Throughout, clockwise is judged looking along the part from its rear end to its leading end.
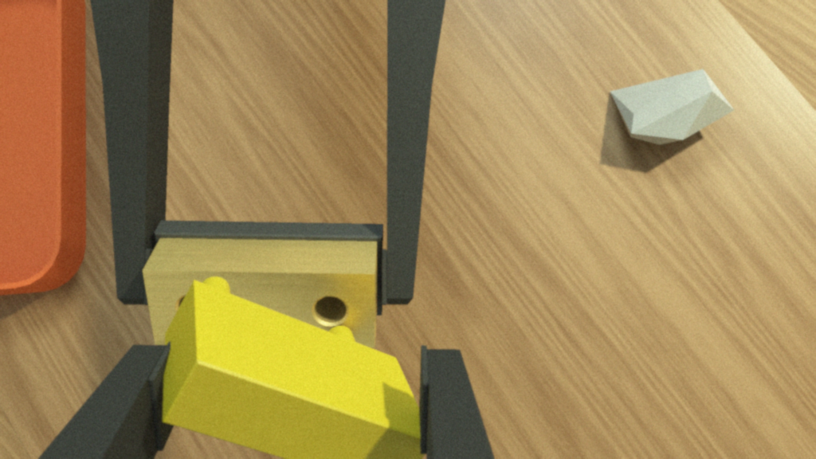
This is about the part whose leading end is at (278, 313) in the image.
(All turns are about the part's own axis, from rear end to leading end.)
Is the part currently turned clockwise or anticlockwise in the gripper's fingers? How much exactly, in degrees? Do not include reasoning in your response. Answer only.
Clockwise, 30 degrees
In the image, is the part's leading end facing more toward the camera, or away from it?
Away
